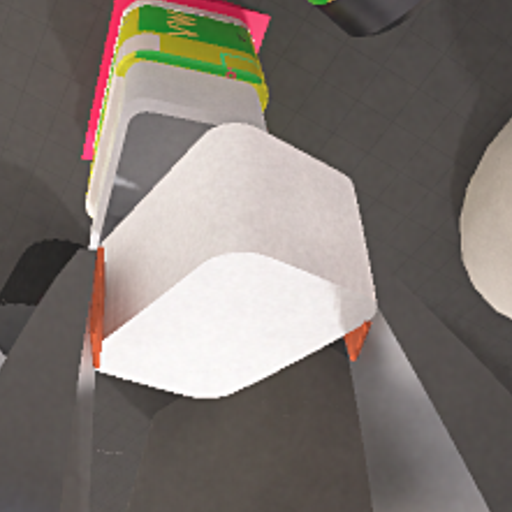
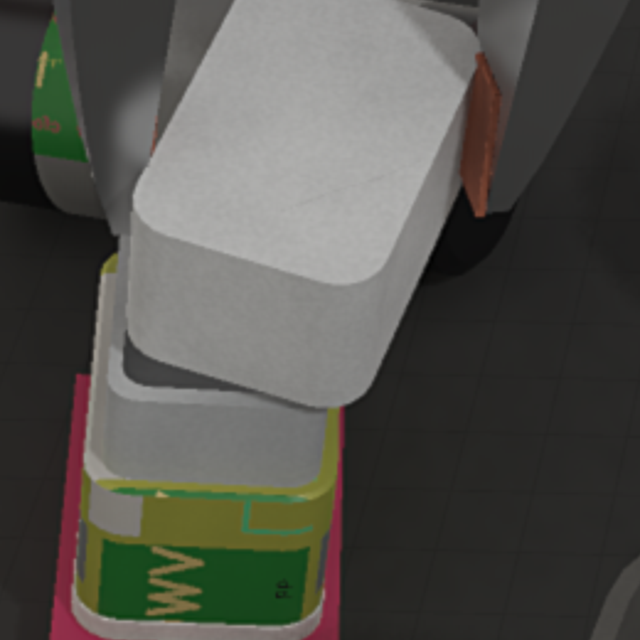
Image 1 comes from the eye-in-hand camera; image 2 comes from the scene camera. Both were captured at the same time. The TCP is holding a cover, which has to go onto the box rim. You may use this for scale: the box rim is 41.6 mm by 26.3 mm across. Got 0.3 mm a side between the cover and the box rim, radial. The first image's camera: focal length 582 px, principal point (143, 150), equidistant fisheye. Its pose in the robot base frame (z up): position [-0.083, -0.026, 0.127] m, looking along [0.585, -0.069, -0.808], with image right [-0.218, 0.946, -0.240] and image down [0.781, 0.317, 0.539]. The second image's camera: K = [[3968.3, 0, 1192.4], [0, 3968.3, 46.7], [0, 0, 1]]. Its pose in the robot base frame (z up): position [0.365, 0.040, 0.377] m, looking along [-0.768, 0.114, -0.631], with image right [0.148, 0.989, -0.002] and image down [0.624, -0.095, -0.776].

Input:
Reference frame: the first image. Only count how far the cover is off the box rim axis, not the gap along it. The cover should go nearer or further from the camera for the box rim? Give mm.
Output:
Nearer, 1 mm.

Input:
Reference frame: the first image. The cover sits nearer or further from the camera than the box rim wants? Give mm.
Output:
Further, 1 mm.

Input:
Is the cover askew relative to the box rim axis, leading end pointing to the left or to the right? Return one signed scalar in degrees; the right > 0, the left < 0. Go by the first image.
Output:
4

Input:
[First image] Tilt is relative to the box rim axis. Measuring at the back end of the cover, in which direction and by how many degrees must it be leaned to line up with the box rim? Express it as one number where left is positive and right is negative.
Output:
-4°

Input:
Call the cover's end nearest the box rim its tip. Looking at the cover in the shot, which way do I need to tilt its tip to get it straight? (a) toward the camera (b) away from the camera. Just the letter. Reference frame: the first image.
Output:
b

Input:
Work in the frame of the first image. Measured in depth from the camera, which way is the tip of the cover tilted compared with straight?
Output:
Toward the camera

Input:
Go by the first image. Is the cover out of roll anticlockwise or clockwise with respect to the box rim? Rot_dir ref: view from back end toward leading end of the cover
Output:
clockwise

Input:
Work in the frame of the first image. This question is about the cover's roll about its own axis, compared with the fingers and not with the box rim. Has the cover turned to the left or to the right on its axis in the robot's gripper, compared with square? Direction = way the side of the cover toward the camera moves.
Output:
right
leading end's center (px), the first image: (219, 224)
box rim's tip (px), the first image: (171, 200)
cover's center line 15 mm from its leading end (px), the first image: (220, 295)
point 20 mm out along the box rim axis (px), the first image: (173, 280)
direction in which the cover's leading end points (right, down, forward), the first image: [0.07, -0.71, 0.70]
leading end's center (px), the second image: (299, 247)
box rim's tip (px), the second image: (225, 289)
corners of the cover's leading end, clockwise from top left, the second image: (247, 85), (475, 154), (354, 421), (111, 347)
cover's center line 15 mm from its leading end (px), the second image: (307, 169)
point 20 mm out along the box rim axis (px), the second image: (236, 166)
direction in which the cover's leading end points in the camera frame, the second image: [-0.22, 0.67, 0.71]
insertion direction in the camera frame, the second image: [-0.22, 0.78, 0.59]
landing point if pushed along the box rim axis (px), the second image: (295, 284)
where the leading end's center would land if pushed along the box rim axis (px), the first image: (217, 201)

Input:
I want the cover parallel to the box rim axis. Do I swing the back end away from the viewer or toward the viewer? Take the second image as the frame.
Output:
away

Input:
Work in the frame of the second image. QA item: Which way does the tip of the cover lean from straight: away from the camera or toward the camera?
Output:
The tip leans 9° away from the camera.
